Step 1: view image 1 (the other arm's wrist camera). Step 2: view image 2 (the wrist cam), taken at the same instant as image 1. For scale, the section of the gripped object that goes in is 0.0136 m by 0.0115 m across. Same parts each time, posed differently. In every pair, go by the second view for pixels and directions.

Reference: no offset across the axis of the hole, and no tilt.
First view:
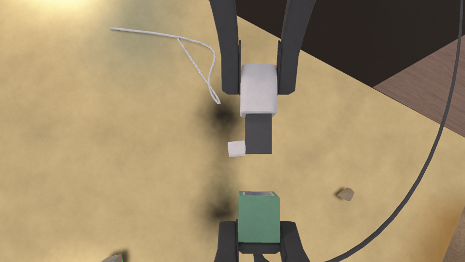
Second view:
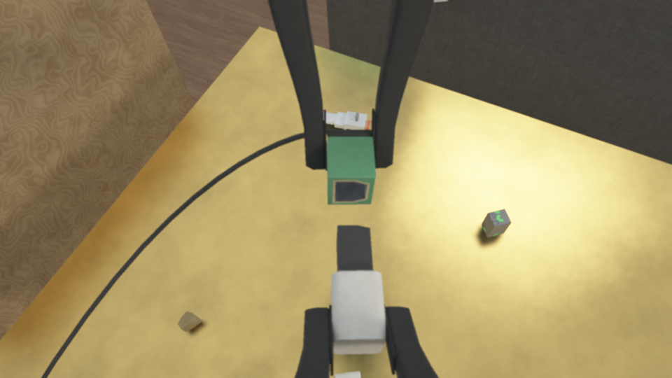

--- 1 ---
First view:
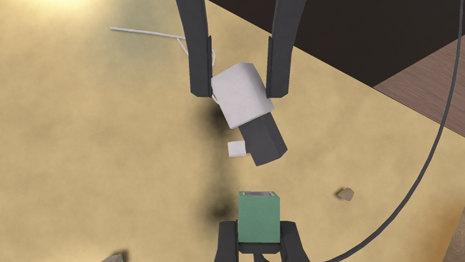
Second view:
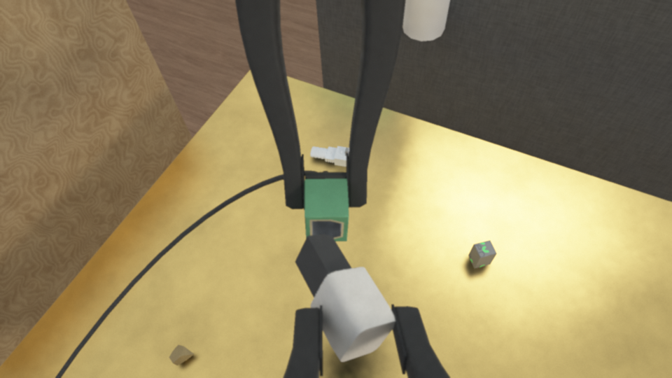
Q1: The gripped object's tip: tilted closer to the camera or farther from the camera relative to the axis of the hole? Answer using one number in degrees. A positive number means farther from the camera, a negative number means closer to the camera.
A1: +5
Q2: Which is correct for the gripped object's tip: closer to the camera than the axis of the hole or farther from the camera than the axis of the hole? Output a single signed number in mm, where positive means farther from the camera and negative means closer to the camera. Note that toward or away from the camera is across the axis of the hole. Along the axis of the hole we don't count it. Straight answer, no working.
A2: -15
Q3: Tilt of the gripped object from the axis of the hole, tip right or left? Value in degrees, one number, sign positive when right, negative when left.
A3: -25
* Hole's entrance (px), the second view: (326, 230)
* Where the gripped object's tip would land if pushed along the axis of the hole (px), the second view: (314, 210)
